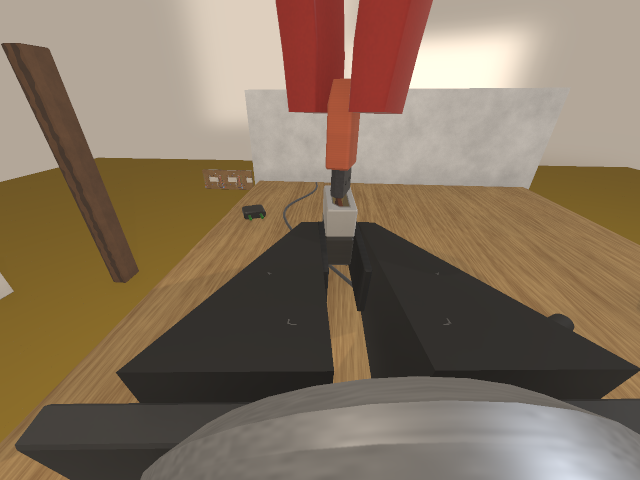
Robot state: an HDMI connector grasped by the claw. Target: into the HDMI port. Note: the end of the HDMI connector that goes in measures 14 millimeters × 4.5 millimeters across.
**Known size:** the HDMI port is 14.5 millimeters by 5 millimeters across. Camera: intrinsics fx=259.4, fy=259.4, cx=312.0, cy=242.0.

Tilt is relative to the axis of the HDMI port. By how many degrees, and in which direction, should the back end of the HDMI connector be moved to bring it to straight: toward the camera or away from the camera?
11°, toward the camera
